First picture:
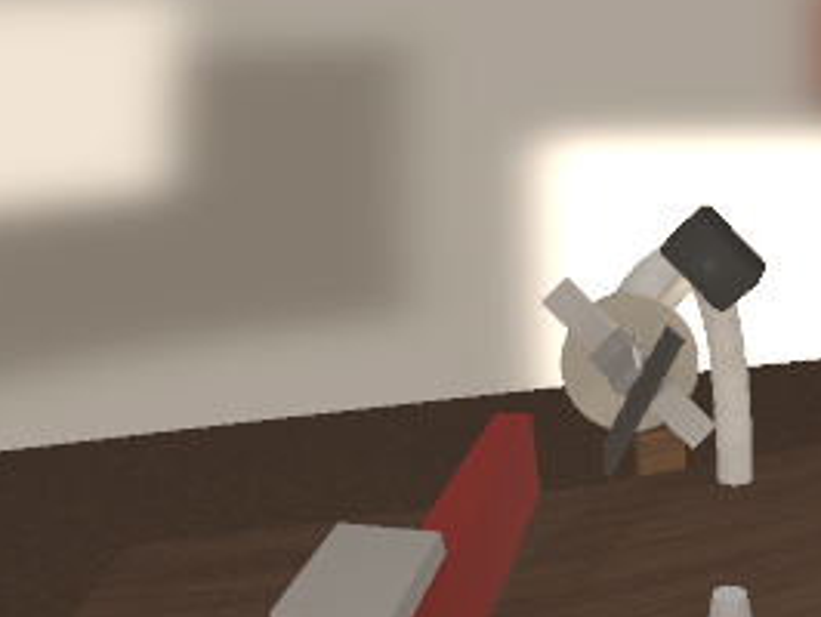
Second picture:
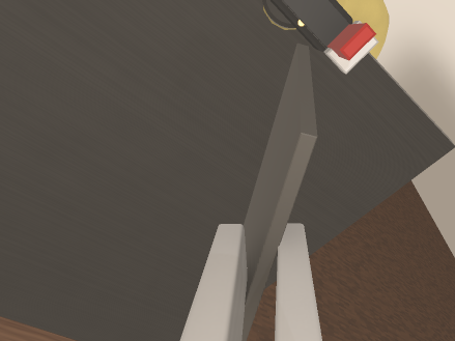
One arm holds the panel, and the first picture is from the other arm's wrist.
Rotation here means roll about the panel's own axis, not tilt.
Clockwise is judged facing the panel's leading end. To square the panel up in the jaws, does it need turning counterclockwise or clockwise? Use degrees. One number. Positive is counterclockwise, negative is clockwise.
-17
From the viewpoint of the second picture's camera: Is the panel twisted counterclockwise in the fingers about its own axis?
no
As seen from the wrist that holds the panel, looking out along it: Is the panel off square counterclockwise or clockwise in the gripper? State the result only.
clockwise
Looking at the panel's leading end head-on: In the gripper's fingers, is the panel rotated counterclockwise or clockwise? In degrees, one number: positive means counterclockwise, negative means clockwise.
17
